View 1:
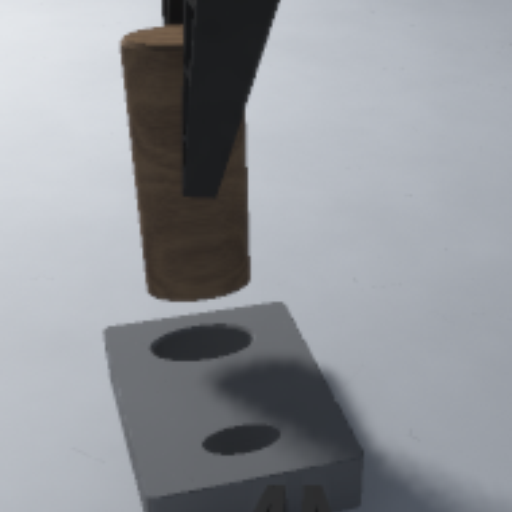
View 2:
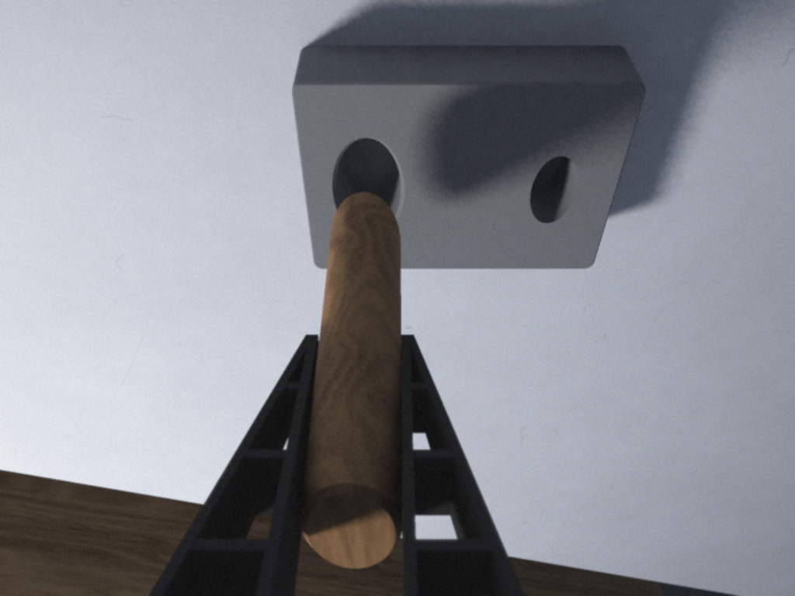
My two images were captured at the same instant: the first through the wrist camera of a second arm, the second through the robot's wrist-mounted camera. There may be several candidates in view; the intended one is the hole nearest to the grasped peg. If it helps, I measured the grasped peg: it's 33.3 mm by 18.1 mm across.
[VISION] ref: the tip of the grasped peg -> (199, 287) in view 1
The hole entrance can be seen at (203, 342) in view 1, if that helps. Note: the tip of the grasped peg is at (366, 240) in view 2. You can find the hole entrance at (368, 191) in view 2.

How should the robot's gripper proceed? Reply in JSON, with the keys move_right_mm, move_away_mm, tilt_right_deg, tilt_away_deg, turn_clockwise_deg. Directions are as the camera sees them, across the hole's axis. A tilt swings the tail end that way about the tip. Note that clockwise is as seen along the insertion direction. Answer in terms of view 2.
{"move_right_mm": 0.0, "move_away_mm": 0.0, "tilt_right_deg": 0, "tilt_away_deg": 0, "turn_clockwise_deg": 0}
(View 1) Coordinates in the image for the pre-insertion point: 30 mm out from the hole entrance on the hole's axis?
(197, 262)
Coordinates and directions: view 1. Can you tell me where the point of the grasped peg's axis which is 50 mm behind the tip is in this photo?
(189, 136)
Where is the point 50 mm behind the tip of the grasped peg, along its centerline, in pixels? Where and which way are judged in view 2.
(358, 400)
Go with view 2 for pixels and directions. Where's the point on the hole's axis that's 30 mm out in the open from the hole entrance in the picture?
(364, 264)
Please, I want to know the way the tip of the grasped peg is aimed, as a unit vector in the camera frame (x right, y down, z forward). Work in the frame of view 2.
[0.00, -0.72, 0.69]
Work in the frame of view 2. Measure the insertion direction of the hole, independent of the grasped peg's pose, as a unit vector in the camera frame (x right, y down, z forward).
[0.00, -0.73, 0.69]
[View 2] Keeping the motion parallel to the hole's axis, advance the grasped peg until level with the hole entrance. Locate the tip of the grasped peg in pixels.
(368, 191)
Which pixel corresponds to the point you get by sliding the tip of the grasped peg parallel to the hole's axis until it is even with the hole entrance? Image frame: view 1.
(203, 342)
